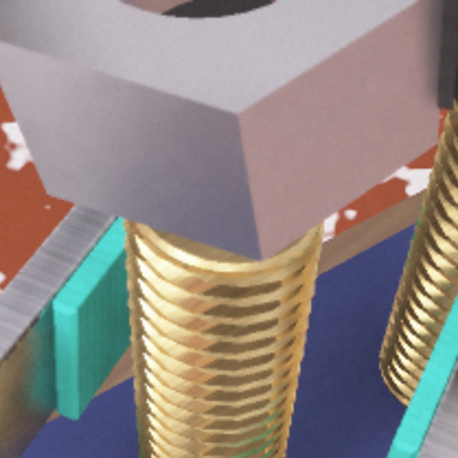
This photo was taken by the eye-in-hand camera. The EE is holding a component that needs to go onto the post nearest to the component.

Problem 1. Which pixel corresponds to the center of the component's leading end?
(232,84)

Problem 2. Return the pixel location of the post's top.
(227,187)

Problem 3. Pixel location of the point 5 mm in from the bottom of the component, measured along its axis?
(222,27)

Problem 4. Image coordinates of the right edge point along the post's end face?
(320,198)

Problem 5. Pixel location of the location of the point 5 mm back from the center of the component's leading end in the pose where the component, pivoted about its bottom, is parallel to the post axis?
(235,24)

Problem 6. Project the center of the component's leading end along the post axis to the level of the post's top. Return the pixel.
(226,196)

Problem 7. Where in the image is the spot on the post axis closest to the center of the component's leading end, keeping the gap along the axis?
(233,75)

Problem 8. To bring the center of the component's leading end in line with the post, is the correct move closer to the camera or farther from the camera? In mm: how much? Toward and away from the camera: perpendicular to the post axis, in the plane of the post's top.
Farther, 0.9 mm

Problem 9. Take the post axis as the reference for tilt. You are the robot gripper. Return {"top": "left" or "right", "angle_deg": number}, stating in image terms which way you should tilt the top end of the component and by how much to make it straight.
{"top": "right", "angle_deg": 9}

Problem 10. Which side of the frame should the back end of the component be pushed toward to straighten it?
Right

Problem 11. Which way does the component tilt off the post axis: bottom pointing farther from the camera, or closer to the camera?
Farther

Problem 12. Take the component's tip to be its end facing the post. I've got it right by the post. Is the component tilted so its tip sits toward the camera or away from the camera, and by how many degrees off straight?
Tip away from the camera, 4°

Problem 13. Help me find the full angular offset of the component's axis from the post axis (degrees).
10°
